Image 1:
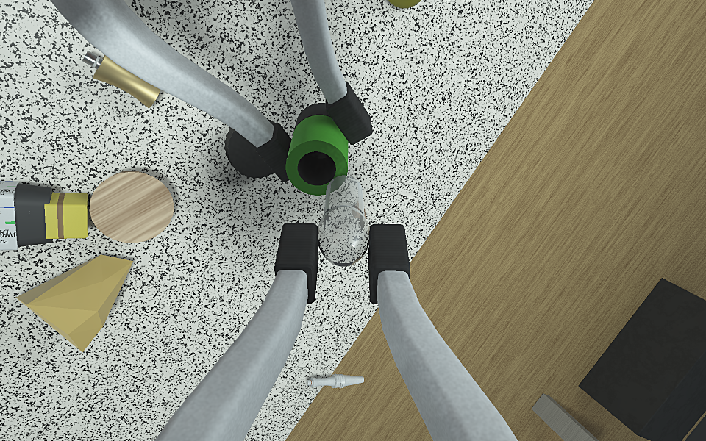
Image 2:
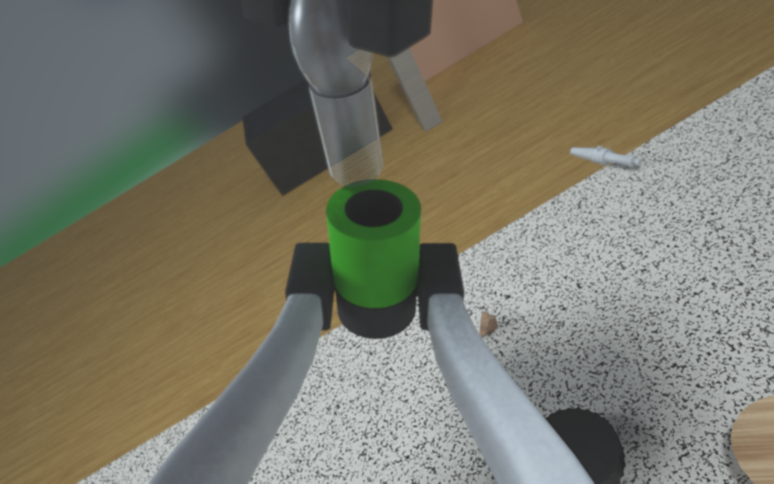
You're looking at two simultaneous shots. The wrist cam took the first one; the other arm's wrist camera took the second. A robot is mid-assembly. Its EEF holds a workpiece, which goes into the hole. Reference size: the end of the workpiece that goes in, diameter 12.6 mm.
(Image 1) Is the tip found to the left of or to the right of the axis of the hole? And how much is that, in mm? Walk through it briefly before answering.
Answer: Tip at (344, 191), hole at (316, 168)
Gap along the axis ≈ 2.6 mm
Pushed straight in, it lands at (344, 188)
Its miss has a component of 29.2 px right
Scale that way ≈ 2.89 px/mm
Offset = 29.2 / 2.89 = 10.1 mm
=> 10.1 mm right
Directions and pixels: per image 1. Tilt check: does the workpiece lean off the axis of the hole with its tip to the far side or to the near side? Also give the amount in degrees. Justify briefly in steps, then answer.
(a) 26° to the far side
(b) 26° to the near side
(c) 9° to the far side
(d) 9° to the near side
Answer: Tip at (344, 191)
30 mm back along its center line: (343, 230)
If it were straight, that would be at (343, 244)
The difference has a component of 13.0 px to the near side
At about 2.76 px/mm, that's 13.0 / 2.76 = 4.7 mm
Its back end leans asin(4.7 / 30) = 9° that way, so its tip points to the far side
=> c
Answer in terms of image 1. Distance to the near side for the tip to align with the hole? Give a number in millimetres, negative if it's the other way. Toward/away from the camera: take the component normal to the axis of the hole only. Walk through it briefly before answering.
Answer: Image 1: tip at (344, 191), hole at (316, 168)
Image 2: tip at (356, 168), hole at (373, 207)
Let g be the gap along the axis, d the offset away from image 1's camera, and s the offset to the right in image 1
s ≈ 10.1 mm
In image 1 it looks 6.5 mm out along the axis: 0.48 g + 0.88 d - 0.06 s = 6.5
In image 2 it looks 9.4 mm out along the axis: 0.77 g + 0.5 d + 0.4 s = 9.4
Solving: g = 2.7 mm, d = 6.6 mm
=> 6.6
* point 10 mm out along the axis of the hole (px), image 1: (314, 183)
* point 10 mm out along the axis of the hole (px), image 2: (372, 170)
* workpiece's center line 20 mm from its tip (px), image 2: (342, 96)
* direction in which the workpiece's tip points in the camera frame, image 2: [0.09, 0.63, 0.77]
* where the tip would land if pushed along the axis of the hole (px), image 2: (356, 177)
